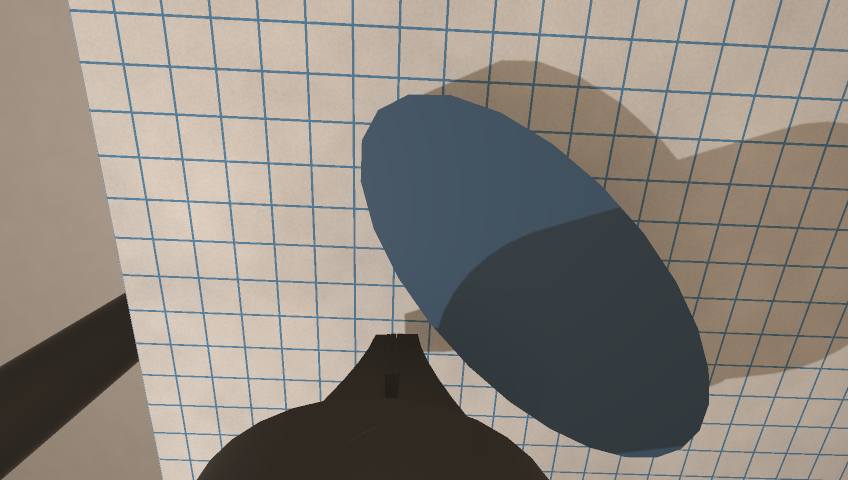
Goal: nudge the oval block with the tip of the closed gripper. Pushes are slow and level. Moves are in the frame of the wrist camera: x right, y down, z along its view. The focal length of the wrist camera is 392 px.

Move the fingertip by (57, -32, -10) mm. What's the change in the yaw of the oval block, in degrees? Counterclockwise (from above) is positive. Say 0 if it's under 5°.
0

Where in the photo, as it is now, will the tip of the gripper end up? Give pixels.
(552, 271)

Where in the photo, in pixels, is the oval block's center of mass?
(537, 283)

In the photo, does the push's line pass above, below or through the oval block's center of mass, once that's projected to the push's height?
Through it

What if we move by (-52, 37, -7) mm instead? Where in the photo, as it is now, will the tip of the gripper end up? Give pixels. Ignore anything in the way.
(256, 458)
